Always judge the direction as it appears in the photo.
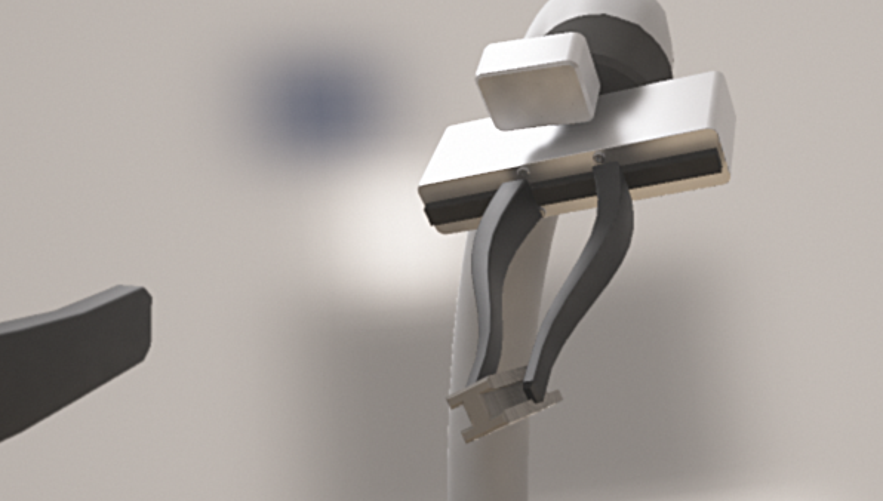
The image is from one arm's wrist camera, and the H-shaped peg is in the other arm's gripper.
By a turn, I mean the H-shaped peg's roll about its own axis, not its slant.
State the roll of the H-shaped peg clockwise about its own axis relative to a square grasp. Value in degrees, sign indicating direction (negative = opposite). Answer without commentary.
-17
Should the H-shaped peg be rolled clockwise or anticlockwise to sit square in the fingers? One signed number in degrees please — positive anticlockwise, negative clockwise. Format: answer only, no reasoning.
-17
